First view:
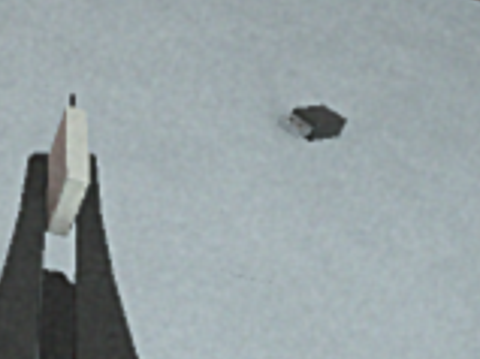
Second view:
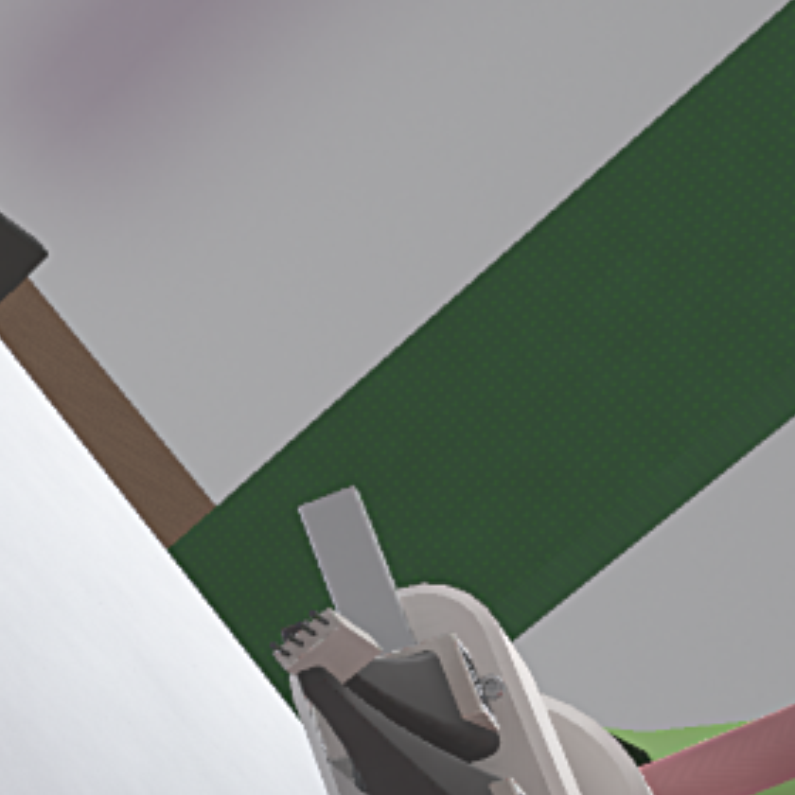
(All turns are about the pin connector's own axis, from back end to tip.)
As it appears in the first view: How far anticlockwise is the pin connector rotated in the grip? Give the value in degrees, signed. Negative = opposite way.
-19
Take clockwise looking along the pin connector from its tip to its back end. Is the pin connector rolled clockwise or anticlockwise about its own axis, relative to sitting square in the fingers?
Anticlockwise
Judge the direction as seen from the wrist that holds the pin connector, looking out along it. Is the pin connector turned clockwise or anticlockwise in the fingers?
Clockwise
